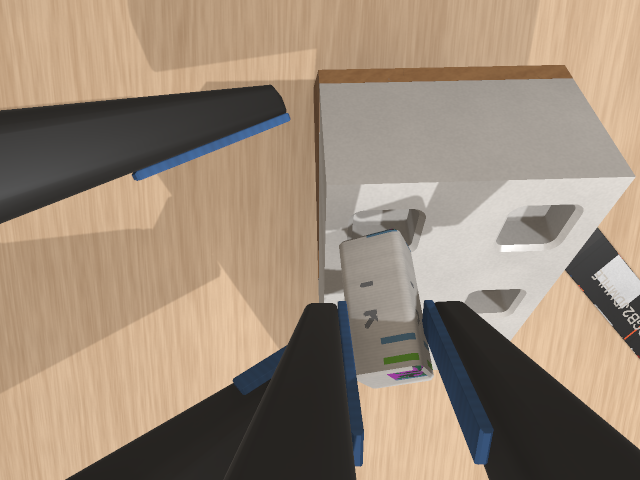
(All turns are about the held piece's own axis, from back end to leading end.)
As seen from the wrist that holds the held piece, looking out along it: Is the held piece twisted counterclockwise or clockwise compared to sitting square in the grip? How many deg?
Counterclockwise, 23.3 degrees

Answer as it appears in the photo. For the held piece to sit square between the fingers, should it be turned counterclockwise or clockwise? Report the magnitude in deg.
Clockwise, 23.3 degrees

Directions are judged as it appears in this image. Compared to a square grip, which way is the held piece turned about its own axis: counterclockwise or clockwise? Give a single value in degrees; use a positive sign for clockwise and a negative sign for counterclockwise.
-23.3
